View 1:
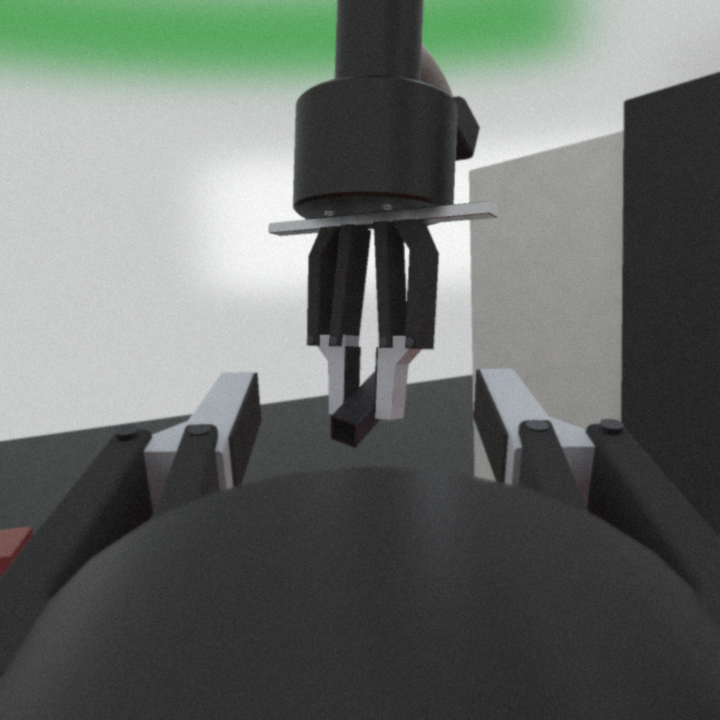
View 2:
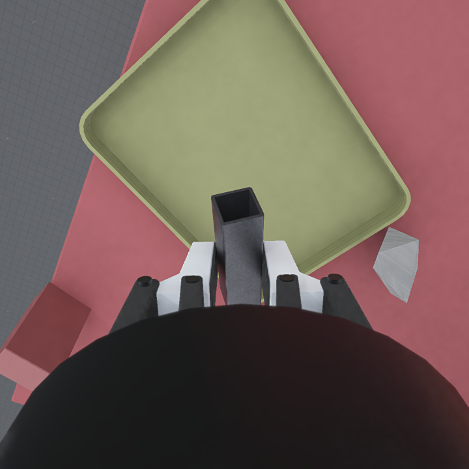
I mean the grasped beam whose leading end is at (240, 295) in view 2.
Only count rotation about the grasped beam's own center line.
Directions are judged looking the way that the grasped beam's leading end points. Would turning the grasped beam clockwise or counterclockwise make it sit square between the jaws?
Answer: Clockwise

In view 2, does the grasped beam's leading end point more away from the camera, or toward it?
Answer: Away

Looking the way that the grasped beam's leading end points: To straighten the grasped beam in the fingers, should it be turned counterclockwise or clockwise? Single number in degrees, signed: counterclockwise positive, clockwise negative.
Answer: -16

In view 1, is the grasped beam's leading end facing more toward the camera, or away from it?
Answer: Toward
